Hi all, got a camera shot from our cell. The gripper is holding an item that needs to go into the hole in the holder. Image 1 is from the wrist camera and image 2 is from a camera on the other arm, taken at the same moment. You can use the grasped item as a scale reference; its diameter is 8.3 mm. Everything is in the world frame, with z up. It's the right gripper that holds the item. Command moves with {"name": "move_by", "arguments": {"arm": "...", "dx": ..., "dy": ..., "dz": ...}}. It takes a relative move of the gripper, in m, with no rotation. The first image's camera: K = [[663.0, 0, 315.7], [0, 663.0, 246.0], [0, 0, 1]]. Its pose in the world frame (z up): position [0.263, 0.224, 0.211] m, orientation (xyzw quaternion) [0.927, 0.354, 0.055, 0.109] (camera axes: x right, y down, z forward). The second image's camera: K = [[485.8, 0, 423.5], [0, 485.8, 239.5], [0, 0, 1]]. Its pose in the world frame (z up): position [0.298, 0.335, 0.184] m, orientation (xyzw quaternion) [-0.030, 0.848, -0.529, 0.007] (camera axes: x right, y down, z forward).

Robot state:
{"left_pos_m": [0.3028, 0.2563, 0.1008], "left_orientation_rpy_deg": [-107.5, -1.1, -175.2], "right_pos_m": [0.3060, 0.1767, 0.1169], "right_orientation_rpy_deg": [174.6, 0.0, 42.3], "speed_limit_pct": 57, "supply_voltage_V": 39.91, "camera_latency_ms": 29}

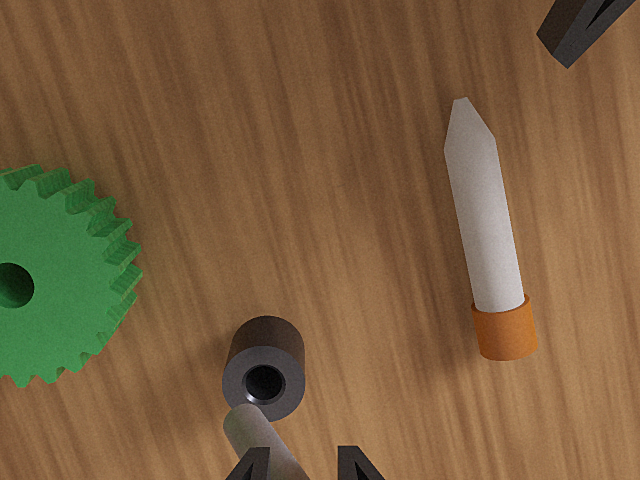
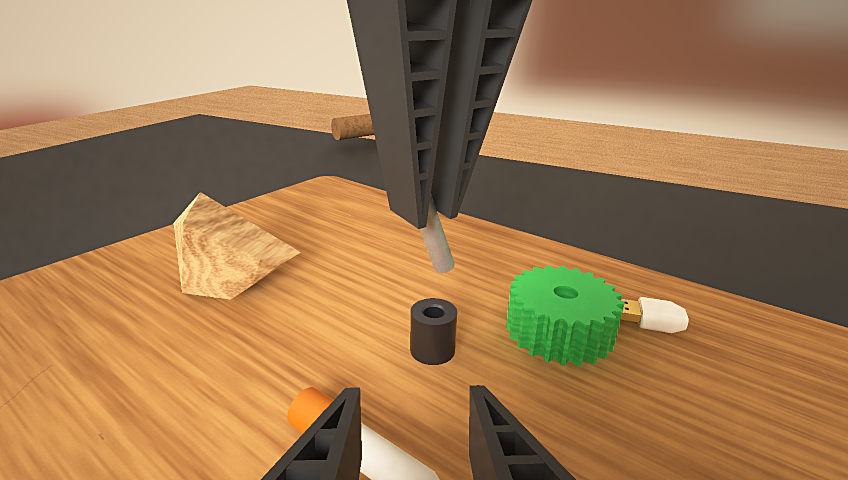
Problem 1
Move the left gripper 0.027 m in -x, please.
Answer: {"name": "move_by", "arguments": {"arm": "left", "dx": -0.0270, "dy": 0.0000, "dz": 0.0000}}

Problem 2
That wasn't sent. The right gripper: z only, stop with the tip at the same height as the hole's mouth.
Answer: {"name": "move_by", "arguments": {"arm": "right", "dx": 0.0000, "dy": 0.0000, "dz": -0.0212}}
